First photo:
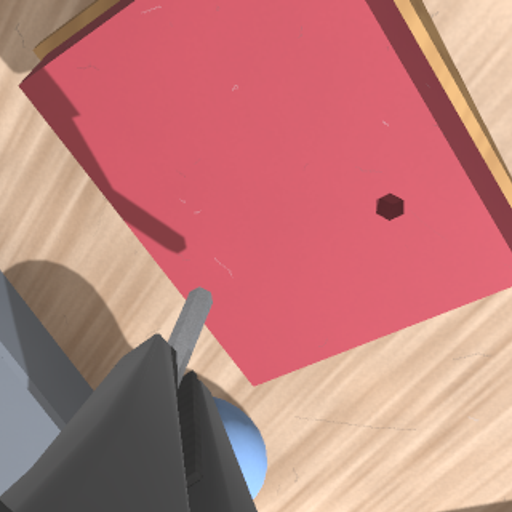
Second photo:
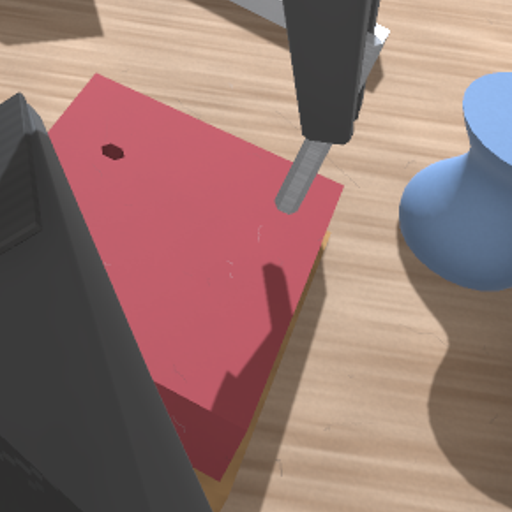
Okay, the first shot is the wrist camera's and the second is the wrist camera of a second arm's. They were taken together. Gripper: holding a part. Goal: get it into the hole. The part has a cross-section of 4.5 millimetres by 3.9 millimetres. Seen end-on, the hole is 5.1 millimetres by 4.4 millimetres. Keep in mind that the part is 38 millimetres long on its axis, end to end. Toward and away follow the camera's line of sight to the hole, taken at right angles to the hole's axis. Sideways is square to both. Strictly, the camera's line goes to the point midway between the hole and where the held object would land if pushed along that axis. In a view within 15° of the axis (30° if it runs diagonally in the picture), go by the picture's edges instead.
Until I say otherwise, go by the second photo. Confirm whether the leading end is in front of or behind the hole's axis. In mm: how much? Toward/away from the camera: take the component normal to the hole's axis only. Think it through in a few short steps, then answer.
The second photo: leading end at [285, 207], hole at [112, 151]
The first photo: leading end at [201, 296], hole at [389, 206]
Let g be the gap along the axis, d the offset away from the second photo's camera, and s the offset to the right in the second photo
s ≈ 33.2 mm
In the second photo it looks 1.0 mm out along the axis: 0.79 g + 0.61 d - 0.05 s = 1.0
In the first photo it looks -28.5 mm across the axis (right is positive): 0.69 d - 0.73 s = -28.5
Solving: g = 8.1 mm, d = -6.2 mm
So: 6.2 mm in front
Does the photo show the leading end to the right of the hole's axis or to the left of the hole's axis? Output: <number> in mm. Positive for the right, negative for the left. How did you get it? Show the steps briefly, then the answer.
Leading end at [285, 207], hole at [112, 151]
Gap along the axis ≈ 8.5 mm
Pushed straight in, it lands at [269, 239]
Its miss has a component of 178.1 px to the right
Scale that way ≈ 5.36 px/mm
Offset = 178.1 / 5.36 = 33.2 mm
So: +33.2
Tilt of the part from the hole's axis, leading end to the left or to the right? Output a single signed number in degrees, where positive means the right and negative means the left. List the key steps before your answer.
Leading end at [285, 207]
30 mm back along its center line: [350, 79]
If it were straight, that would be at [346, 78]
The difference has a component of 3.7 px to the right
At about 6.28 px/mm, that's 3.7 / 6.28 = 0.6 mm
Its back end leans asin(0.6 / 30) = 1° that way, so its leading end points to the left
So: -1
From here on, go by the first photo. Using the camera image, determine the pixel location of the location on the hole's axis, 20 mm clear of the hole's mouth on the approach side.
[376, 275]
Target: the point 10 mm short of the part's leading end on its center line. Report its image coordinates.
[186, 331]
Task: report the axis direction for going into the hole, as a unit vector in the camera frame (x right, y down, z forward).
[0.27, -0.63, 0.72]
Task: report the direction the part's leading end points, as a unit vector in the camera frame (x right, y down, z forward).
[0.27, -0.65, 0.71]
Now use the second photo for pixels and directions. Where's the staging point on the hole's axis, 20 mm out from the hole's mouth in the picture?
[140, 72]
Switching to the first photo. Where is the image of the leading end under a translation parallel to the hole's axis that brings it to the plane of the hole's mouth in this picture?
[213, 269]
